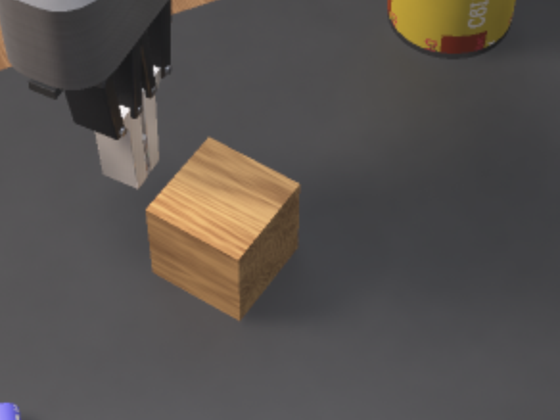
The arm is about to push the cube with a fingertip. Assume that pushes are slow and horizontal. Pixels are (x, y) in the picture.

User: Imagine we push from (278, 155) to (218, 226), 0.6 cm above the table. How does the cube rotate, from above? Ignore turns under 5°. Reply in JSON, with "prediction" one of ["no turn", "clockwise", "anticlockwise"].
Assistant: {"prediction": "anticlockwise"}
